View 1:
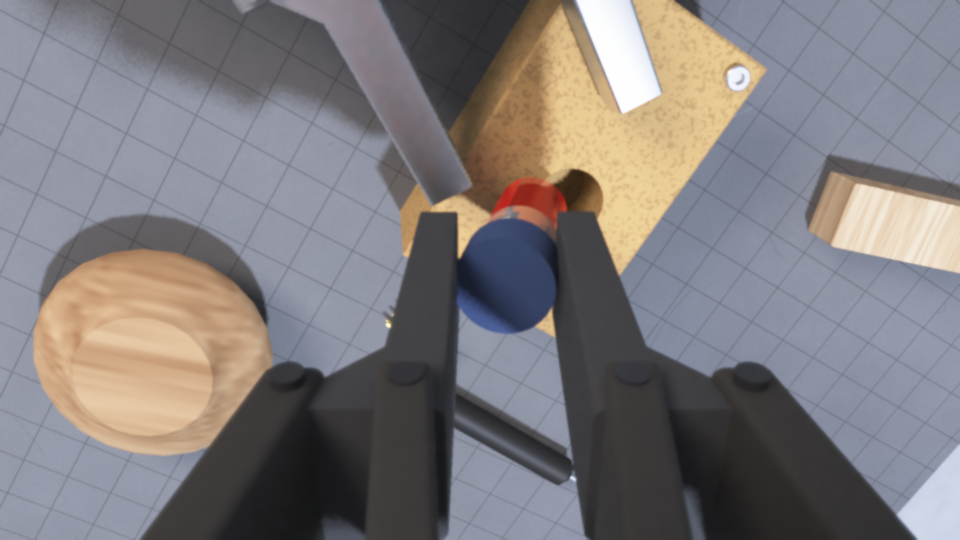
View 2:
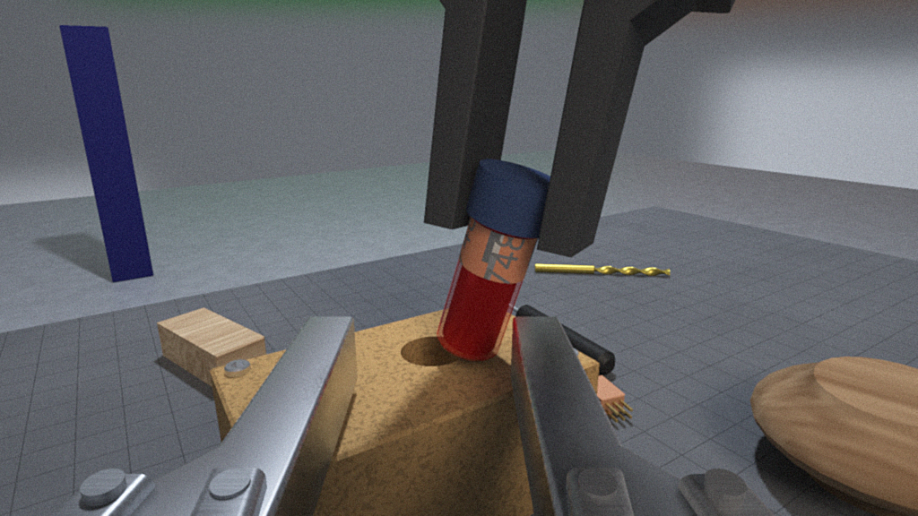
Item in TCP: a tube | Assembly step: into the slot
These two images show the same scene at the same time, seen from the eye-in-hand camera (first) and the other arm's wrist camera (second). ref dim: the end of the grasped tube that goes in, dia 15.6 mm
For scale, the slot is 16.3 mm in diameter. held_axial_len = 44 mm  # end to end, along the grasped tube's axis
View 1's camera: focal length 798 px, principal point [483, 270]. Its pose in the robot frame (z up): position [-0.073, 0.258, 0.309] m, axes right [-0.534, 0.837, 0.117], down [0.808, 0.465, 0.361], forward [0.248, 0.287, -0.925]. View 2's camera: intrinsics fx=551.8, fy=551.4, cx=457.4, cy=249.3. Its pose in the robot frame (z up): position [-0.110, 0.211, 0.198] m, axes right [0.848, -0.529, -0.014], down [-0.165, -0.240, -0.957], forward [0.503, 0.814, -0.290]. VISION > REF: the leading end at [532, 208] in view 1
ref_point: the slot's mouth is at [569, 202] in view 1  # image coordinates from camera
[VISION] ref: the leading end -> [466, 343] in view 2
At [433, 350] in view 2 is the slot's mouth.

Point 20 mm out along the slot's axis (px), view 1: [589, 229]
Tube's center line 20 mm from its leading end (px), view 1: [520, 240]
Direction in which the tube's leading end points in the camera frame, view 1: [0.17, -0.39, 0.90]
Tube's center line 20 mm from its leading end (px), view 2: [490, 271]
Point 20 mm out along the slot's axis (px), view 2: [430, 275]
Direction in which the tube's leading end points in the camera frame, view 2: [-0.26, 0.89, 0.37]
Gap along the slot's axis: 4 mm
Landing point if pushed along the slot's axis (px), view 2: [466, 357]
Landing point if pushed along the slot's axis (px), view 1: [529, 204]
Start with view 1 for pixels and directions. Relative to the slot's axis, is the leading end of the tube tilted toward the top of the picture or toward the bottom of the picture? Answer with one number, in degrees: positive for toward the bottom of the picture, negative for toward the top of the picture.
-1.9
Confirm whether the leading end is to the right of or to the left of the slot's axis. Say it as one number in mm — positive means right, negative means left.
-9
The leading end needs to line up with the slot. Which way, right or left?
Right
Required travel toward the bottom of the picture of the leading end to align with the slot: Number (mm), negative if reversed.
0
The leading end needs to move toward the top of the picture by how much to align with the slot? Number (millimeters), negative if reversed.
0
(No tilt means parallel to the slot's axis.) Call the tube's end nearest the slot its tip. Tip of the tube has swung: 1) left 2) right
2
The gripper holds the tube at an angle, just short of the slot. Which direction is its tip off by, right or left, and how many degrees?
Right, 16.8 degrees
